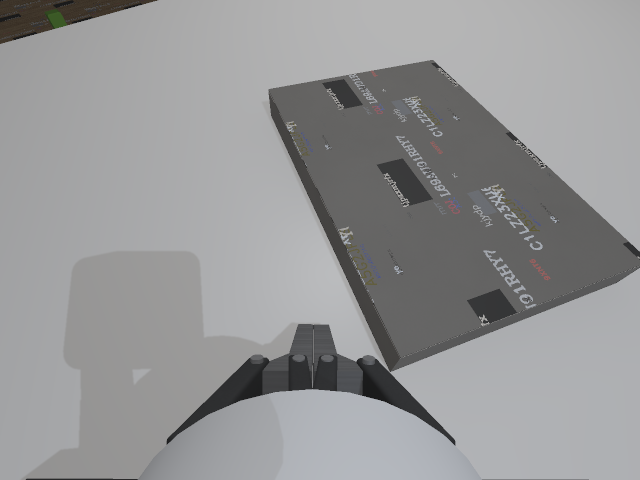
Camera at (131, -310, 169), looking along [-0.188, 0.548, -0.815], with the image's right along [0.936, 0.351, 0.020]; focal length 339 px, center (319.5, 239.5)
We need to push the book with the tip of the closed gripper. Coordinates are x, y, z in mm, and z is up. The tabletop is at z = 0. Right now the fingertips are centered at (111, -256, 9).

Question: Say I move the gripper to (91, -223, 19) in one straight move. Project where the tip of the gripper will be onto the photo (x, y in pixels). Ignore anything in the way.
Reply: (299, 257)

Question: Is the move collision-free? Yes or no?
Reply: Yes
